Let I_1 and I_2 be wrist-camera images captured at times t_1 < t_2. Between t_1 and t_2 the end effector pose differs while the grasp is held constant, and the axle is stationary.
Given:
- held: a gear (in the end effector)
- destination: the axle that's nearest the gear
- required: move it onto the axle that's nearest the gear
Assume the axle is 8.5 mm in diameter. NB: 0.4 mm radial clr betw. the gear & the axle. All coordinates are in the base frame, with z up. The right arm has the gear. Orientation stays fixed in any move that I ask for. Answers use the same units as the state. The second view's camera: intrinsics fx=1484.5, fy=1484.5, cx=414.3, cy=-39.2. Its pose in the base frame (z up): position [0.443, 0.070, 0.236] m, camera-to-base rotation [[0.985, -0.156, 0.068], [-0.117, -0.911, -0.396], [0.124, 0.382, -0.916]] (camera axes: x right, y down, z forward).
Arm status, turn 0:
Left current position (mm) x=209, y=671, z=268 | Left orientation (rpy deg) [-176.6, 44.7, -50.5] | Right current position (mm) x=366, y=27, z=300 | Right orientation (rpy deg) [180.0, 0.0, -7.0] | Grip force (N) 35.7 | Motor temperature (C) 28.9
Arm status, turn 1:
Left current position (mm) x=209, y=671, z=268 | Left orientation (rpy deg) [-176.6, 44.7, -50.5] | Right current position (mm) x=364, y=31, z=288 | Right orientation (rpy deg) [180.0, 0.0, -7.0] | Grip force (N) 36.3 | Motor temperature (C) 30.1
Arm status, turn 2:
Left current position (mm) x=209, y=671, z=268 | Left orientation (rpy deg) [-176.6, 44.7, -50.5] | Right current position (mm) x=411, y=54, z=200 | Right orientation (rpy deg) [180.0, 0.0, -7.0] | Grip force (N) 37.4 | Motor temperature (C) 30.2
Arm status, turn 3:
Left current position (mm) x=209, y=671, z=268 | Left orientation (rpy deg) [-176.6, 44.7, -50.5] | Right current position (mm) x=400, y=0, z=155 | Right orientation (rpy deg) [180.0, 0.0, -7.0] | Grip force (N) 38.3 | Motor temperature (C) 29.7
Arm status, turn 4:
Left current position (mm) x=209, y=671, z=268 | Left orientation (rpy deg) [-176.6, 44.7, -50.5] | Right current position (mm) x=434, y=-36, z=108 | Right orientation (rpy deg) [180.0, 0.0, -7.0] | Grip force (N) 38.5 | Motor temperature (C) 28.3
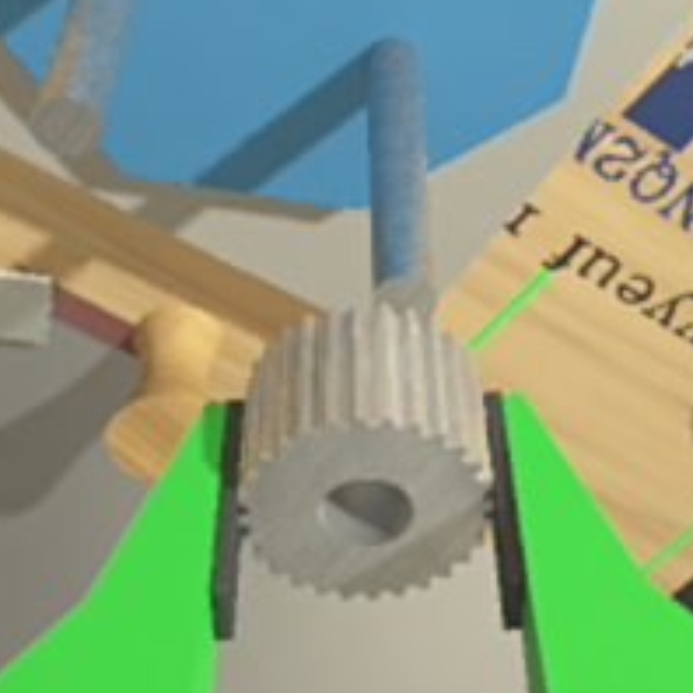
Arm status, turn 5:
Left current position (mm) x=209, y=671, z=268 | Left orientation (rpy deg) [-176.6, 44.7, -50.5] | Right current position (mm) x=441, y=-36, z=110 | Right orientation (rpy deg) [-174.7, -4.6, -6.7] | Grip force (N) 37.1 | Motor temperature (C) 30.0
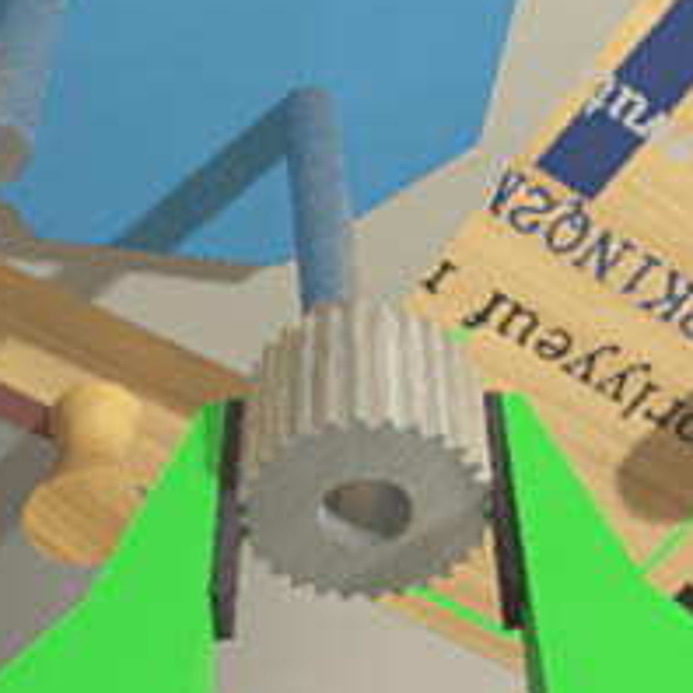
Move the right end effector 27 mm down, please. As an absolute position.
x=441, y=-36, z=83

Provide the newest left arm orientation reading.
[-176.6, 44.7, -50.5]

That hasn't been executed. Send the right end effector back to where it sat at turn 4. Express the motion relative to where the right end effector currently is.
x=-7, y=0, z=-2
